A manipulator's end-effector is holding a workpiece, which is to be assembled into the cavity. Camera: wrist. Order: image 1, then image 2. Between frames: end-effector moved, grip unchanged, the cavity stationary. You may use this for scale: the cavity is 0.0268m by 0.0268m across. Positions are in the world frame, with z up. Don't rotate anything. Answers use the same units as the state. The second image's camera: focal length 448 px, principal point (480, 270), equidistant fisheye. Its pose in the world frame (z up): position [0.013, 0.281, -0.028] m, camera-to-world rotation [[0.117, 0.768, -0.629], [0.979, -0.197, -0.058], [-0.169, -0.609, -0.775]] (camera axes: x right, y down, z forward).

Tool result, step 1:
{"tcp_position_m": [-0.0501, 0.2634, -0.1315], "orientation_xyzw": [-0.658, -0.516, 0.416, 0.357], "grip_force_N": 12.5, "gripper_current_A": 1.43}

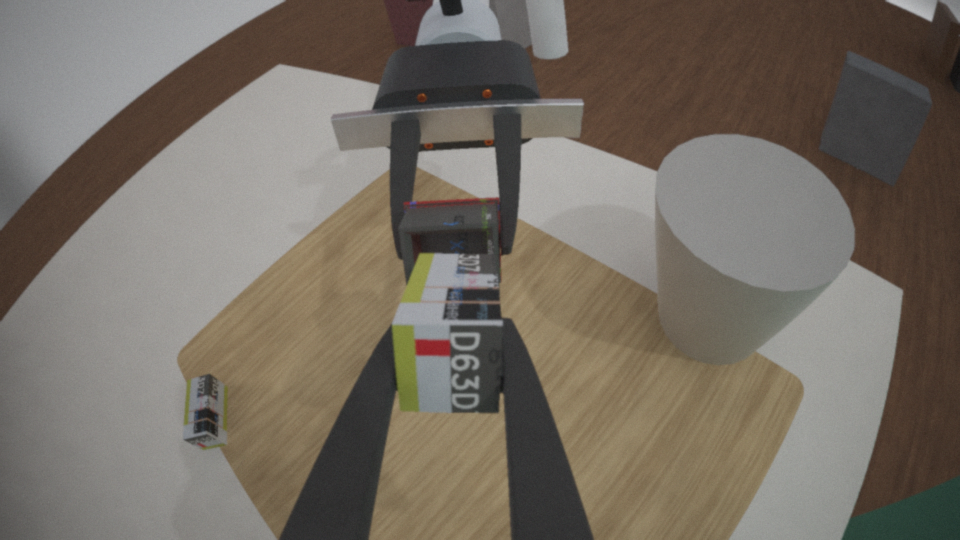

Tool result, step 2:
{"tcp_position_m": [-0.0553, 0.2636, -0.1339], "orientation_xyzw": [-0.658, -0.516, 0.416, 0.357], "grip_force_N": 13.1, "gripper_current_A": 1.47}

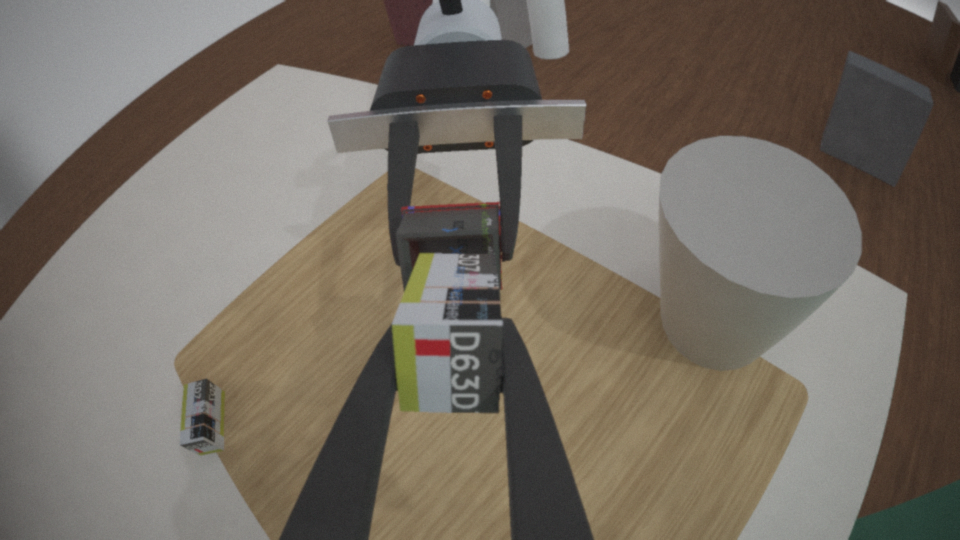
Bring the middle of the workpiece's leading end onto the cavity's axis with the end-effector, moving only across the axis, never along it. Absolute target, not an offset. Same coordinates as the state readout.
[-0.0555, 0.2608, -0.1337]

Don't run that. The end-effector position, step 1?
[-0.0501, 0.2634, -0.1315]
